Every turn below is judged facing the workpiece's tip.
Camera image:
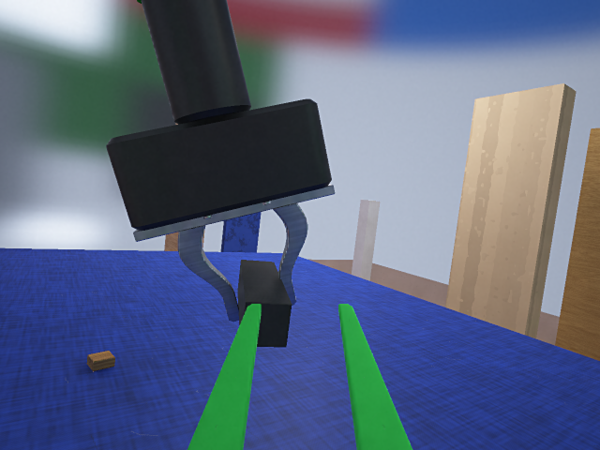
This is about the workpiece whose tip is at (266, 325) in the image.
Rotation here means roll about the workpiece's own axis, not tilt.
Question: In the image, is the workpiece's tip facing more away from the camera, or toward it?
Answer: Toward
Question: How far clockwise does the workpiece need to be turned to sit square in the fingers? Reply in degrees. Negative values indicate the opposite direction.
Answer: -20
